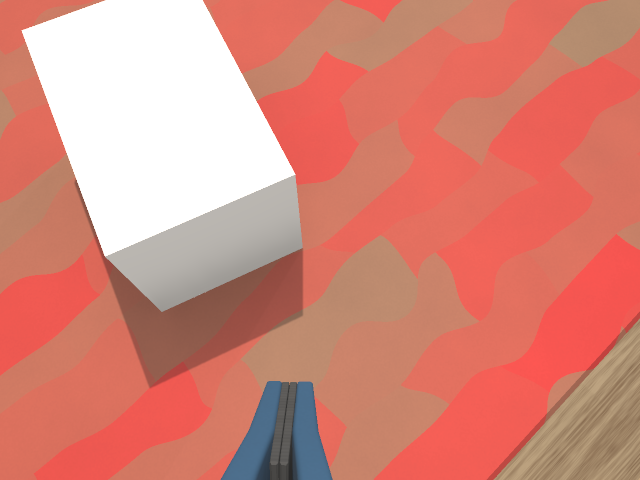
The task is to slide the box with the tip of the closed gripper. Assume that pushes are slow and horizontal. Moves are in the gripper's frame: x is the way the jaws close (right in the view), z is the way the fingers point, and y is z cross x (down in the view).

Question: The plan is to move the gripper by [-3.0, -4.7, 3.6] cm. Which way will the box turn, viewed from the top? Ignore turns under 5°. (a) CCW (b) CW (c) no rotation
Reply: c

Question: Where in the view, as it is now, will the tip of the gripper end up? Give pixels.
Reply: [203, 212]

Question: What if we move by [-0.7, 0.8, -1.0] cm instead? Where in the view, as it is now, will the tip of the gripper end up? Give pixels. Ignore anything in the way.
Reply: [260, 458]

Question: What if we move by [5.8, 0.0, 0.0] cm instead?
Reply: [500, 413]

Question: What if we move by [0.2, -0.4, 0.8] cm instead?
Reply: [300, 383]

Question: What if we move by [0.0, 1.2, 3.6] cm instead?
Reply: [297, 383]
